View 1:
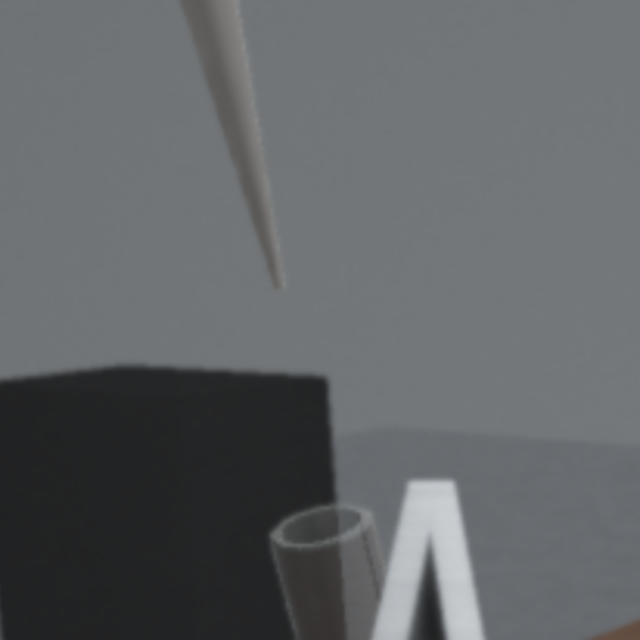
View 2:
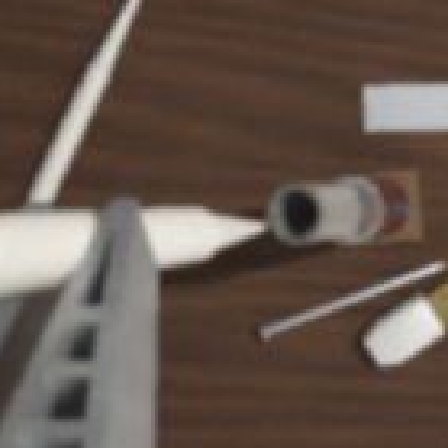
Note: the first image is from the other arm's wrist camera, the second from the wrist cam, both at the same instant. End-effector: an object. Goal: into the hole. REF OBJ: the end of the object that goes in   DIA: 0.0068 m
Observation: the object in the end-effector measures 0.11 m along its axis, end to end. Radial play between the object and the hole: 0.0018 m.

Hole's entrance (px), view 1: (320, 525)
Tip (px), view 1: (280, 287)
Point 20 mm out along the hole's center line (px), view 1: (283, 380)
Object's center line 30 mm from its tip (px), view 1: (217, 35)
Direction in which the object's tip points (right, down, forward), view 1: [0.13, 0.90, 0.41]
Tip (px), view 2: (262, 226)
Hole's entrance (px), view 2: (295, 213)
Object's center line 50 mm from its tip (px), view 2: (171, 236)
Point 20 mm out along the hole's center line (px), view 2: (271, 215)
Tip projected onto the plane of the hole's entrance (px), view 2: (301, 222)
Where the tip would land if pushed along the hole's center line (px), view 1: (338, 522)
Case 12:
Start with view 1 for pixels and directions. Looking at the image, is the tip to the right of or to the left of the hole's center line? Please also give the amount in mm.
Right, 2.3 mm
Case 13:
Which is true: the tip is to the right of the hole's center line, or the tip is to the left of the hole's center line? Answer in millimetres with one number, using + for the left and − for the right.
-2.3
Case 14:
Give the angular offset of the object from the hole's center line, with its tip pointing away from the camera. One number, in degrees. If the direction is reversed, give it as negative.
0
